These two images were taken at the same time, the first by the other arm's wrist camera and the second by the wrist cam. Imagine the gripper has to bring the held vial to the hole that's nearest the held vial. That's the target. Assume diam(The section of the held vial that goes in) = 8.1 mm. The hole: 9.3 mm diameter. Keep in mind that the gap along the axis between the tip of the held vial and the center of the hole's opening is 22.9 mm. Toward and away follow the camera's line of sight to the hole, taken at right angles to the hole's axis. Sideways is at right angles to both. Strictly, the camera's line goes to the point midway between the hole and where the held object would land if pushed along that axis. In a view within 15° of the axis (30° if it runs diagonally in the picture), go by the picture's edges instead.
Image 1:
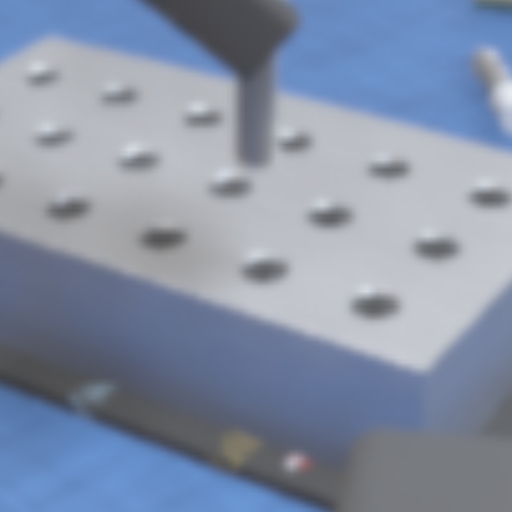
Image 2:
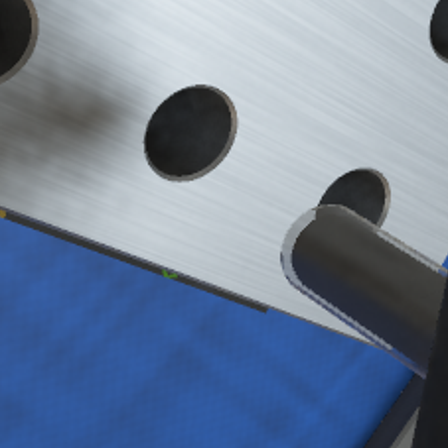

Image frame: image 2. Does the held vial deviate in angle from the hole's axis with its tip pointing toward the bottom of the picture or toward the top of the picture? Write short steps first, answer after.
Tip at (315, 244)
10 mm back along its center line: (389, 292)
If it were straight, that would be at (386, 296)
The difference has a component of 5.1 px toward the top of the picture
At about 12.44 px/mm, that's 5.1 / 12.44 = 0.4 mm
Its tail end leans asin(0.4 / 10) = 2° that way, so its tip points toward the bottom of the picture
=> Down

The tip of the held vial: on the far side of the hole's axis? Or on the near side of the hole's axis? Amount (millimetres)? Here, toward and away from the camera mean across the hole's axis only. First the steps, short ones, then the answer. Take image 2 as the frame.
Image 2: tip at (315, 244), hole at (191, 133)
Image 1: tip at (255, 163), hole at (264, 268)
Let g be the gap along the axis, d the offset away from image 2's camera, and s the offset downward in image 2
s ≈ 1.4 mm
In image 2 it looks 13.9 mm out along the axis: 0.62 g + 0.78 d - 0.01 s = 13.9
In image 1 it looks 19.1 mm out along the axis: 0.85 g - 0.36 d - 0.38 s = 19.1
Solving: g = 22.9 mm, d = -0.4 mm
=> 0.4 mm to the near side
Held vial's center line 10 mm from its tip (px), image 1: (255, 113)
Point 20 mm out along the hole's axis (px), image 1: (262, 175)
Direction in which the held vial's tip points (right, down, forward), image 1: [-0.07, 0.80, 0.60]
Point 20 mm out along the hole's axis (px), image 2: (309, 219)
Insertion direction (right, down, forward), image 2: [-0.66, -0.39, 0.64]
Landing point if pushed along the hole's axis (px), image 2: (180, 143)
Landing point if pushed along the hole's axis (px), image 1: (257, 271)

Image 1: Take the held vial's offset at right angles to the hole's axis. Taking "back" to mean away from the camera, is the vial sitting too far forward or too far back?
too far forward

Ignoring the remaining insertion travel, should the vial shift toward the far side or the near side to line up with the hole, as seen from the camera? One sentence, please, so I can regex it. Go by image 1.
It should shift toward the far side.

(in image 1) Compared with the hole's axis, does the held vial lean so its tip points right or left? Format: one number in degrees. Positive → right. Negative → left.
-2
